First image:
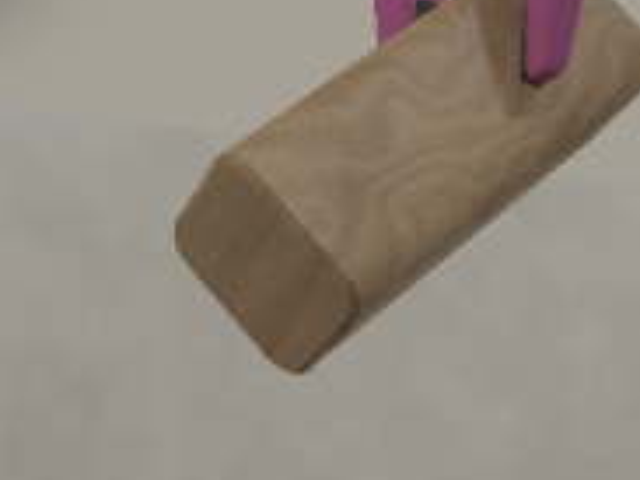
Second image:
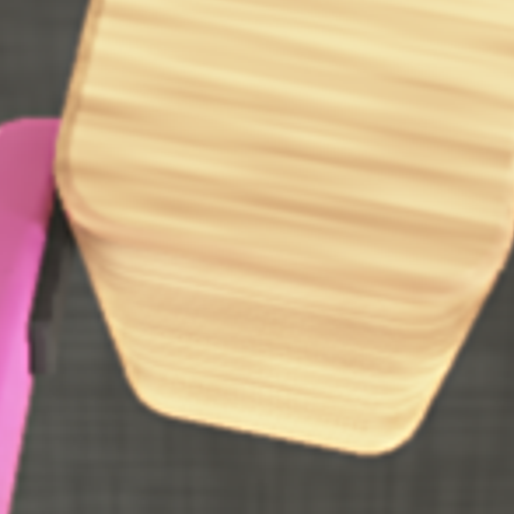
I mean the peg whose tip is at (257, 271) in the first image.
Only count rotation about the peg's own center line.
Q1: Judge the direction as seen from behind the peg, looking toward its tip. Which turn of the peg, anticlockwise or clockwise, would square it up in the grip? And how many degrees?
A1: 11 degrees anticlockwise

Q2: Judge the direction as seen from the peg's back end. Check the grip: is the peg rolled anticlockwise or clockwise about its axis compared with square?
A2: Clockwise

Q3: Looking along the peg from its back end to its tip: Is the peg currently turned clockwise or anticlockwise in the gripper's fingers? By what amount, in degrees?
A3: 11 degrees clockwise
